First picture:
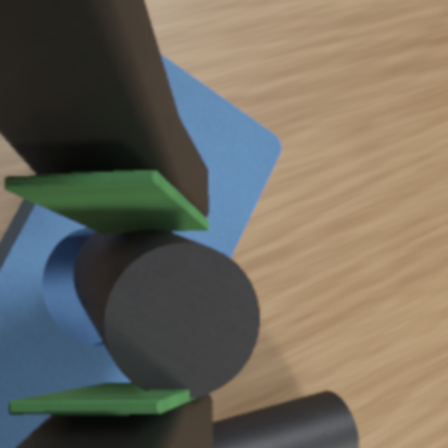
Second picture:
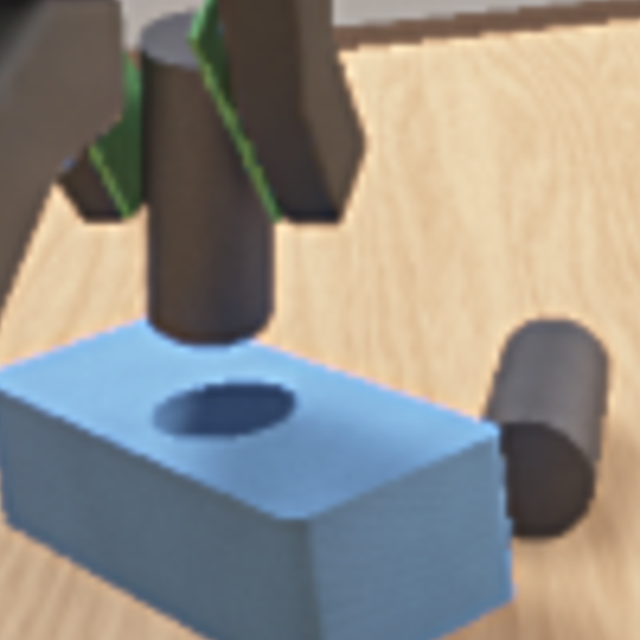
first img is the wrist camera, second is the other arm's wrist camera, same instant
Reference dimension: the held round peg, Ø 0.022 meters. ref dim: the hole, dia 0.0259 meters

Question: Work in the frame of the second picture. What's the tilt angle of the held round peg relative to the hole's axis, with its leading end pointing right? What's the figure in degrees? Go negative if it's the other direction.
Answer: -6

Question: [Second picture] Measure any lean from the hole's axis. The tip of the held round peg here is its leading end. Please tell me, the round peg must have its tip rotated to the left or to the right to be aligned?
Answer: To the right.

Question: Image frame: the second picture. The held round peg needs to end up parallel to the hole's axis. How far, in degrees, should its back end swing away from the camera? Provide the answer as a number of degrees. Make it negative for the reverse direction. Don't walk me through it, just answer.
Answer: 14

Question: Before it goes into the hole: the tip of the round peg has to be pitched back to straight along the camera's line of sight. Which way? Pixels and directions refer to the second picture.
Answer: Toward the lens

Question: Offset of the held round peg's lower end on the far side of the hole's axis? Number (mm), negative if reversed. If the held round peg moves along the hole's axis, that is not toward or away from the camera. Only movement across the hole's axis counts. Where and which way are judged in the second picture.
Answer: 0.8

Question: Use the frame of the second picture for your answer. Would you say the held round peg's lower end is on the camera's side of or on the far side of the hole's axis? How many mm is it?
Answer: far side, 0.8 mm
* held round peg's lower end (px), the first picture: (129, 276)
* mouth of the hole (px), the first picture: (102, 285)
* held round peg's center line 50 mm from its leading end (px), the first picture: (181, 320)
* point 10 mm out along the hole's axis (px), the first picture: (116, 282)
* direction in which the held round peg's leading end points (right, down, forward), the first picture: [-0.27, -0.20, 0.94]
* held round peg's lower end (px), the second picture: (209, 312)
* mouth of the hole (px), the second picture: (224, 409)
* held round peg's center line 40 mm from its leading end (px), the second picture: (207, 102)
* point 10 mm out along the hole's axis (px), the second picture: (217, 354)
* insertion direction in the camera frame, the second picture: [0.12, 0.98, 0.16]
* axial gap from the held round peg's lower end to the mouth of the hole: 17.3 mm
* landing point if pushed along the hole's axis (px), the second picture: (221, 407)
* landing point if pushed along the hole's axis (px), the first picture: (104, 282)

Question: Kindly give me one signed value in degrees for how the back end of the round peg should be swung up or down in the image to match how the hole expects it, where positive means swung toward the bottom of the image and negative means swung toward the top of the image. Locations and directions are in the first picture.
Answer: -9°

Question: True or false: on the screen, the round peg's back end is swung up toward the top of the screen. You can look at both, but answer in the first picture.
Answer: False
